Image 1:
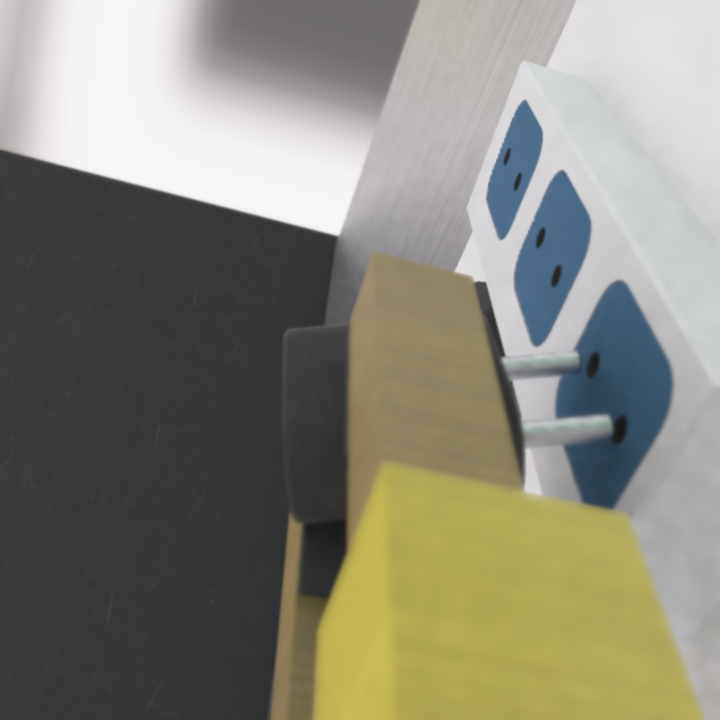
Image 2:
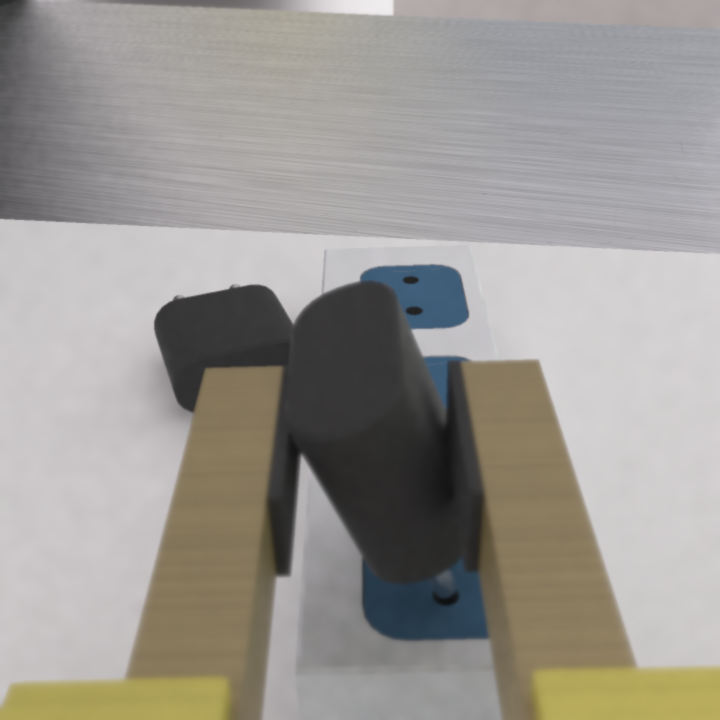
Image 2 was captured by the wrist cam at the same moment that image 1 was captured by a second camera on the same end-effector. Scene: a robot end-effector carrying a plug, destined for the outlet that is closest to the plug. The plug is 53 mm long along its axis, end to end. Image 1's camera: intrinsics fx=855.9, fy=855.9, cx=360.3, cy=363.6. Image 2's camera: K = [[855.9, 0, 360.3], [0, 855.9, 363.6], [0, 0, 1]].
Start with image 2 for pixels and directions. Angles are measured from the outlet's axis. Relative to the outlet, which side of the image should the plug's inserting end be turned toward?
Left
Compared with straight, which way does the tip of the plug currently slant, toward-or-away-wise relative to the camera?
Away from the camera
